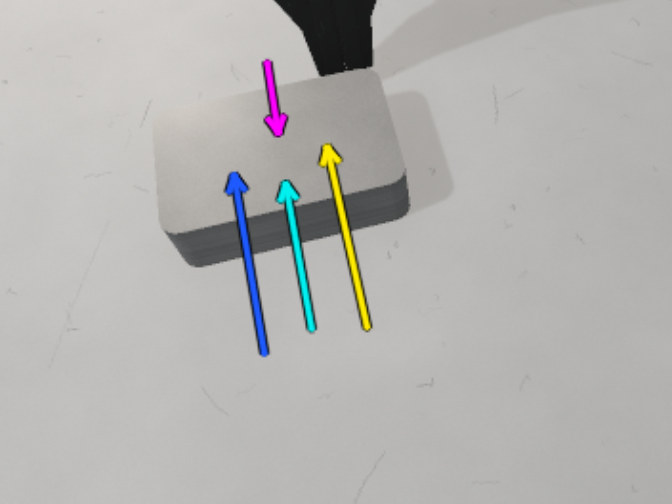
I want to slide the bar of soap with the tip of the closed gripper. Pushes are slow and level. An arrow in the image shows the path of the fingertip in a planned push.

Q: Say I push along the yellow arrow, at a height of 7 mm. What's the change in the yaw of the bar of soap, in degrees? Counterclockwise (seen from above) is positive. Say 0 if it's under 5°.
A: 25
